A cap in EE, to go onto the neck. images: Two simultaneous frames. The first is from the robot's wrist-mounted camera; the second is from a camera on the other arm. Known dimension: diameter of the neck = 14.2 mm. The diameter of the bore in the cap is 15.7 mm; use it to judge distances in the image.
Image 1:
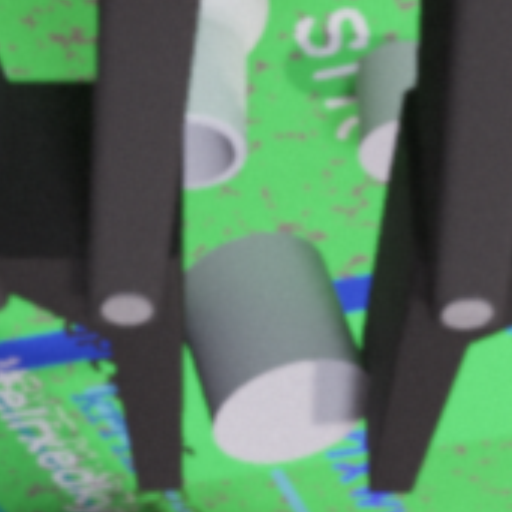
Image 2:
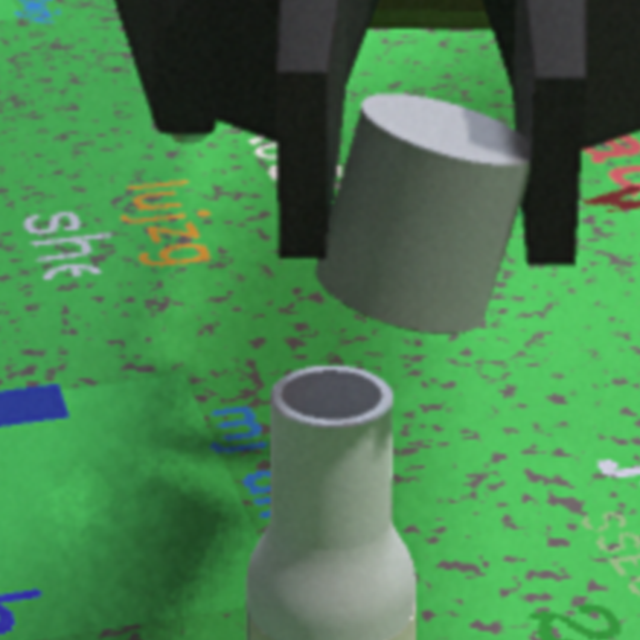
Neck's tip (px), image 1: [189, 154]
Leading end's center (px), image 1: [249, 284]
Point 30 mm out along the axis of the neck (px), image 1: [185, 359]
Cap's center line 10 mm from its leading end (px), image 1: [272, 347]
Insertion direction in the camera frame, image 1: [0.00, -0.85, 0.53]
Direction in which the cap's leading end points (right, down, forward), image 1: [-0.26, -0.77, 0.58]
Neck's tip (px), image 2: [331, 394]
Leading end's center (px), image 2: [398, 294]
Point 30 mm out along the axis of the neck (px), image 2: [332, 153]
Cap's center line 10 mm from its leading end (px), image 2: [423, 211]
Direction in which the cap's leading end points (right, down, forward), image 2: [-0.25, 0.92, 0.30]
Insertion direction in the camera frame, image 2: [0.01, 0.93, 0.37]
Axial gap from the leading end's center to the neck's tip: 15.7 mm
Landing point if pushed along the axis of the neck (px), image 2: [396, 420]
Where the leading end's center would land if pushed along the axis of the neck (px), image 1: [248, 182]
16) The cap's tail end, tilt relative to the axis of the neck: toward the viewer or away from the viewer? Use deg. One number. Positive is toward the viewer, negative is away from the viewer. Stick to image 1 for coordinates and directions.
4.8
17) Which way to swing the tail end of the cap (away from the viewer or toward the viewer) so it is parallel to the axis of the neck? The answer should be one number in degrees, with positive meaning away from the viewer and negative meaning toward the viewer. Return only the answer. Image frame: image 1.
4.8
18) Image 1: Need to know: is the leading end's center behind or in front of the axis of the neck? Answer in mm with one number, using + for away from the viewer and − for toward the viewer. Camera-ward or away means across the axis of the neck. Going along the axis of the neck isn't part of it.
5.6
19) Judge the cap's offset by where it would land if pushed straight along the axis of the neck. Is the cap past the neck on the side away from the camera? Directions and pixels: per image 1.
Yes
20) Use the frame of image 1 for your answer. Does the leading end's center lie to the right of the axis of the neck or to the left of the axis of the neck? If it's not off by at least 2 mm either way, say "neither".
Right
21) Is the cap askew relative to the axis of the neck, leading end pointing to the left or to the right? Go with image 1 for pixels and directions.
Left
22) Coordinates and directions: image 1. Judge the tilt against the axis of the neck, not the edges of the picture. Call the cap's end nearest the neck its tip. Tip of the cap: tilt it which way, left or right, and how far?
14.7° to the right
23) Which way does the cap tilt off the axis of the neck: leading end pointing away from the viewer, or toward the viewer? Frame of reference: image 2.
Toward
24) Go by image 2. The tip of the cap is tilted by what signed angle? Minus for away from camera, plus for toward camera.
+4.5°
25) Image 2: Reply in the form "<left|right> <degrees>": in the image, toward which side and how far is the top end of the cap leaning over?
right 14.8
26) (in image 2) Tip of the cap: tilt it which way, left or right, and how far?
14.8° to the right
